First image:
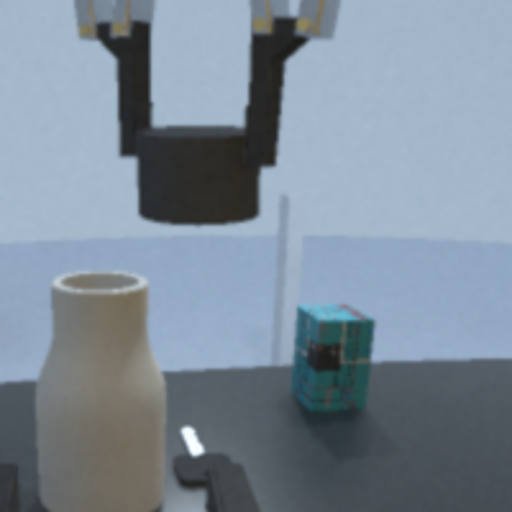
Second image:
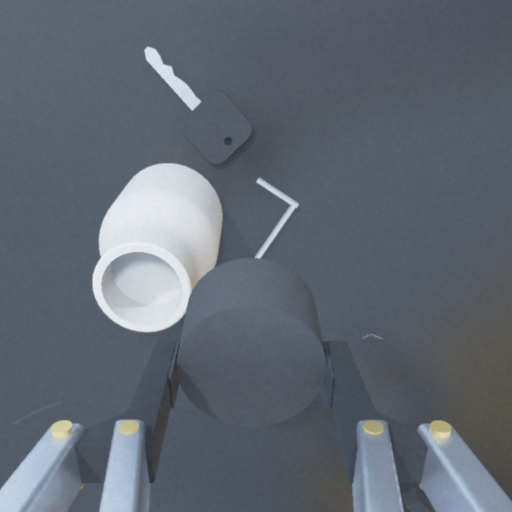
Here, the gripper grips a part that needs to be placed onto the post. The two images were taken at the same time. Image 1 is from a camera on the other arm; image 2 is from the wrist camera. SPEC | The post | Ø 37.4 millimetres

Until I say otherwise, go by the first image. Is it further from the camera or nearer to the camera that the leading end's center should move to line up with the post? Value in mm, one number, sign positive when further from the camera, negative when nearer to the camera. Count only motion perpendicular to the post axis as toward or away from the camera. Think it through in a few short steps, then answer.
The first image: leading end at (199, 213), post at (99, 281)
The second image: leading end at (251, 317), post at (141, 290)
Let g be the gap along the axis, d the offset away from the first image's camera, and s the offset to the right in the first image
s ≈ 36.5 mm
In the first image it looks 24.2 mm out along the axis: 0.97 g + 0.23 d - 0.01 s = 24.2
In the second image it looks 35.9 mm across the axis (right is positive): -0.86 d + 0.51 s = 35.9
Solving: g = 30.1 mm, d = -20.1 mm
Final answer: +20.1

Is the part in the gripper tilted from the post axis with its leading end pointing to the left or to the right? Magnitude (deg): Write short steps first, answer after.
Leading end at (199, 213)
20 mm back along its center line: (198, 157)
If it were straight, that would be at (200, 157)
The difference has a component of 2.3 px to the left
At about 2.89 px/mm, that's 2.3 / 2.89 = 0.8 mm
Its tail end leans asin(0.8 / 20) = 2° that way, so its leading end points to the right
Final answer: right, 2 degrees

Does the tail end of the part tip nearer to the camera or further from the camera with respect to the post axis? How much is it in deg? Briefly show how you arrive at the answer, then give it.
If it were straight, the part would be seen about 82° from end-on
It's seen about 78° from end-on
Its tail end leans 82 - 78 = 4° nearer to the camera, so its leading end points further from the camera
Final answer: nearer, 4 degrees
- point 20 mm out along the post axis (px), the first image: (99, 230)
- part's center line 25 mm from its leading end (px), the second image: (251, 361)
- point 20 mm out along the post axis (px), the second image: (132, 314)
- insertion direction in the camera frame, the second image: [0.00, -0.52, 0.85]
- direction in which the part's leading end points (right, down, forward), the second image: [0.00, -0.58, 0.82]
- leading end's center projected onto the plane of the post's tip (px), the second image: (251, 280)
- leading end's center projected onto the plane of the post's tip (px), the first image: (197, 294)
